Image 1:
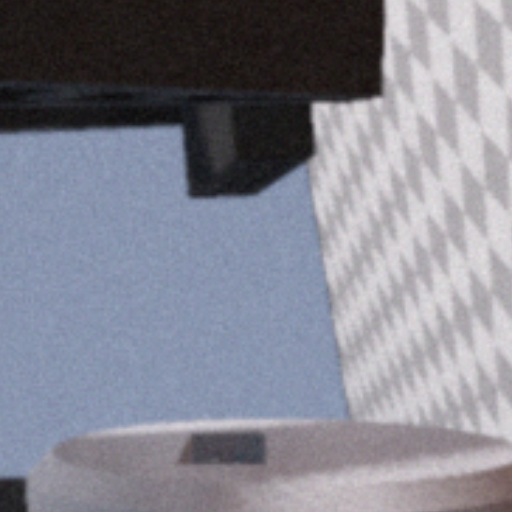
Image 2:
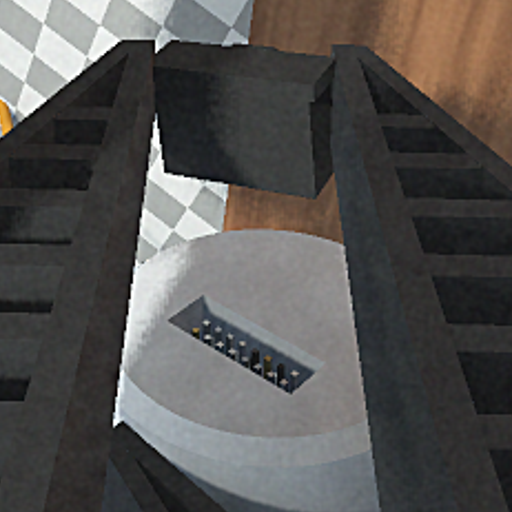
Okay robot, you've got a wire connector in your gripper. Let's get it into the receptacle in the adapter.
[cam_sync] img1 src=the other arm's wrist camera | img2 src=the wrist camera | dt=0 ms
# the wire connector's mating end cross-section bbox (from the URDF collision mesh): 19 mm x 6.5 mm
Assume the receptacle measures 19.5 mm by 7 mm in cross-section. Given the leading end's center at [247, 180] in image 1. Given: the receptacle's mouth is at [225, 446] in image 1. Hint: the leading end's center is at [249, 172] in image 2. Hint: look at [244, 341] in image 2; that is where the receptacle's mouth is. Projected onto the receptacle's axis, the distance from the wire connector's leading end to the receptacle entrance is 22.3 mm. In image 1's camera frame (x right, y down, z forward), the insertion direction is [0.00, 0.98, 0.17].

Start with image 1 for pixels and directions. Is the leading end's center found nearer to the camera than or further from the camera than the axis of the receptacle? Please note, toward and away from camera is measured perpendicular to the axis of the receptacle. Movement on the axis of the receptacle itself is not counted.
Further

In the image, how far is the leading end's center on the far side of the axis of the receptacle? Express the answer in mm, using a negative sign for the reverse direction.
+1.5

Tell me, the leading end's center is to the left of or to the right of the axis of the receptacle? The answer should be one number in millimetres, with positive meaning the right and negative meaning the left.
+2.0

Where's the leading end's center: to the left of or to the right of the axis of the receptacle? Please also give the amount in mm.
2.0 mm right

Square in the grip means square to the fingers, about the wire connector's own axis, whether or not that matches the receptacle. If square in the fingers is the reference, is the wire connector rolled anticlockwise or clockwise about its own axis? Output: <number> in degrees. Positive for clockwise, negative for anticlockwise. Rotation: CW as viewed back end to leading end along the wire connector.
+25

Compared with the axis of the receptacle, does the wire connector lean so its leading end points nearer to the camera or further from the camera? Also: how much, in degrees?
5 deg nearer

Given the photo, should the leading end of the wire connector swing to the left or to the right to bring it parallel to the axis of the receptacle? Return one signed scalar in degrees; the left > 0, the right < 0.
+4

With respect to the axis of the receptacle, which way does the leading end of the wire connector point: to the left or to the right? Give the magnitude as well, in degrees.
4 deg right

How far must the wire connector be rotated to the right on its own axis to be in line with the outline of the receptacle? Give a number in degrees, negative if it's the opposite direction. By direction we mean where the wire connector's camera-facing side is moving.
-15
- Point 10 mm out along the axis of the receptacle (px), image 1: [224, 329]
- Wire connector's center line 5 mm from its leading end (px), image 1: [242, 119]
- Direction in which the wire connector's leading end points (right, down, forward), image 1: [0.08, 0.99, 0.09]
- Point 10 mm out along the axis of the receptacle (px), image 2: [246, 273]
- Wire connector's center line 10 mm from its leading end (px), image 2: [241, 96]
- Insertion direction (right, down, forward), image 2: [-0.01, 0.92, 0.40]
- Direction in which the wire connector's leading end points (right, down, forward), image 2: [0.10, 0.91, 0.40]
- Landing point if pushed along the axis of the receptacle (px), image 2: [244, 328]
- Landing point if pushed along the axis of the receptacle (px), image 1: [248, 444]

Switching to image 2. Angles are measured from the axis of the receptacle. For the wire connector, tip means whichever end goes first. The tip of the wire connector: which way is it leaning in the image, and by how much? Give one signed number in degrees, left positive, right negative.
-7°

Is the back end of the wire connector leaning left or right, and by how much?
Left, 7°
